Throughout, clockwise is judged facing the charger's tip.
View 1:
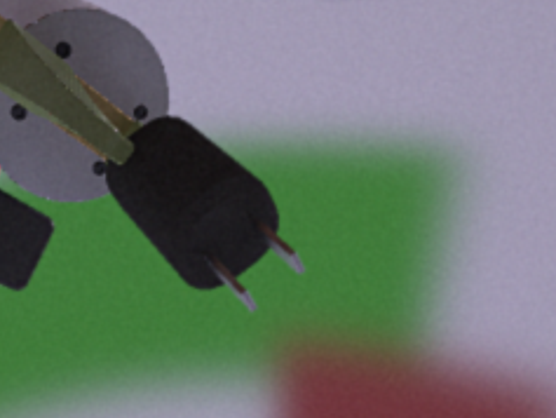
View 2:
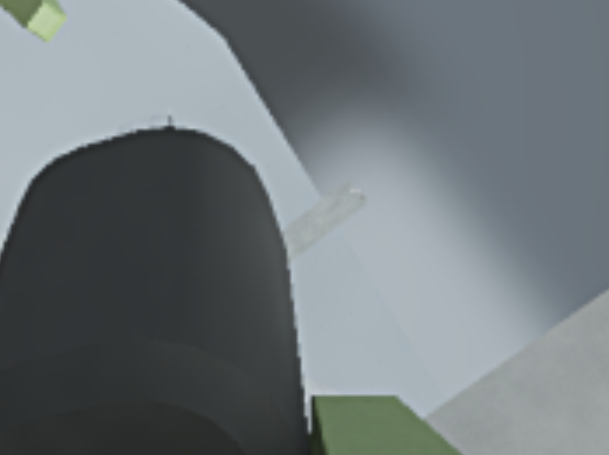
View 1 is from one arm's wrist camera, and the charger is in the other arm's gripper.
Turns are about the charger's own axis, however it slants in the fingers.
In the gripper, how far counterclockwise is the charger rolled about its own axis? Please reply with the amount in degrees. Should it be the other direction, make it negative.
-17
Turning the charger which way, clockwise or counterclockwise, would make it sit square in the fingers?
Counterclockwise
